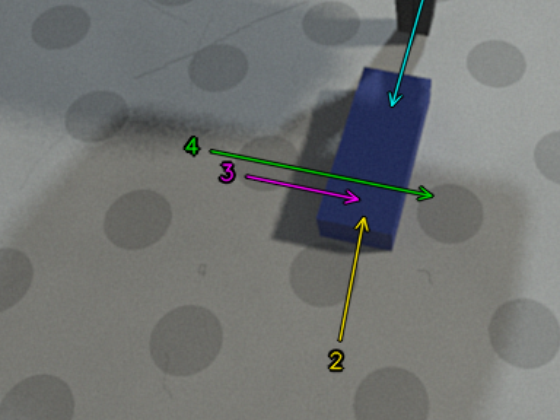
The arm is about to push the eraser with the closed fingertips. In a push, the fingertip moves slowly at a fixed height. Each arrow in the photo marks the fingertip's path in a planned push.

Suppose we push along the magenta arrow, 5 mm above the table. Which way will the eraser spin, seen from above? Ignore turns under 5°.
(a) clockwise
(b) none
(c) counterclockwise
c
